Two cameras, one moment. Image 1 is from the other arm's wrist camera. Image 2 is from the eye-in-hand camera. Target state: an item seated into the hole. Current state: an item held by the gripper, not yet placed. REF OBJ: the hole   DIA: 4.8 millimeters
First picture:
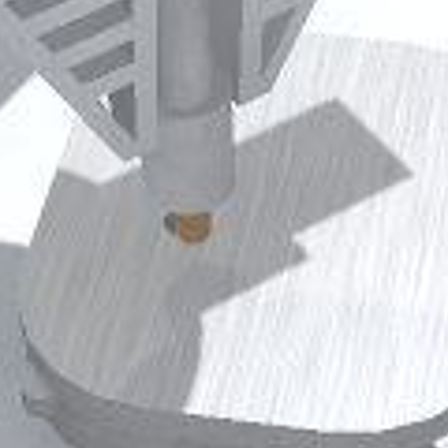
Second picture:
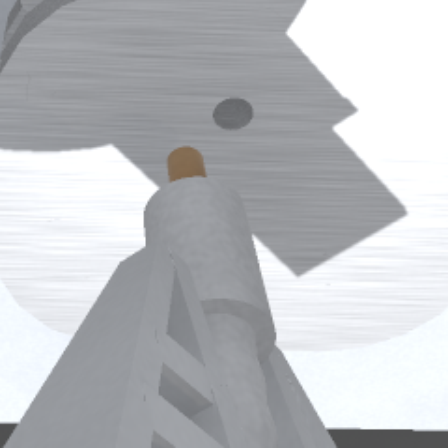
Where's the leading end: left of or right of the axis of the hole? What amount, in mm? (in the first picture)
right, 1.1 mm
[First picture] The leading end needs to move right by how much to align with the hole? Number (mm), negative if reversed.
-1.1
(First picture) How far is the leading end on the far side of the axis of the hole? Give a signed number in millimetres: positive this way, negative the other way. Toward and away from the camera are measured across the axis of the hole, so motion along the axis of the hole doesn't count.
-6.6
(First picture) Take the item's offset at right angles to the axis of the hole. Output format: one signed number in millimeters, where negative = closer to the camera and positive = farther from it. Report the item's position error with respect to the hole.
-6.6
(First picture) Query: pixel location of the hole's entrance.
(183, 221)
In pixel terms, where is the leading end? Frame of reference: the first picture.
(193, 231)
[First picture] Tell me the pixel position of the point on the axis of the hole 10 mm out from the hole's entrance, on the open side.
(178, 163)
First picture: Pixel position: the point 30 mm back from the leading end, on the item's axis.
(178, 42)
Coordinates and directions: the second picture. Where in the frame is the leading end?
(184, 160)
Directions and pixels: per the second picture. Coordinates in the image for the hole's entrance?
(233, 114)
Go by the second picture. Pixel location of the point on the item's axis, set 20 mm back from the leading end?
(209, 307)
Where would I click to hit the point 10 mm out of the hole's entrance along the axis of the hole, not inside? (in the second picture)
(248, 172)
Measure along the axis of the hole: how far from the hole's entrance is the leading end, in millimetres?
5.1 mm
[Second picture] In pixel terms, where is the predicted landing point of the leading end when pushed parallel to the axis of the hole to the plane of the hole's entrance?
(179, 131)
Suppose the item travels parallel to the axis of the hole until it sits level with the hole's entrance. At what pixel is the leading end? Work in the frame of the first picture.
(196, 260)
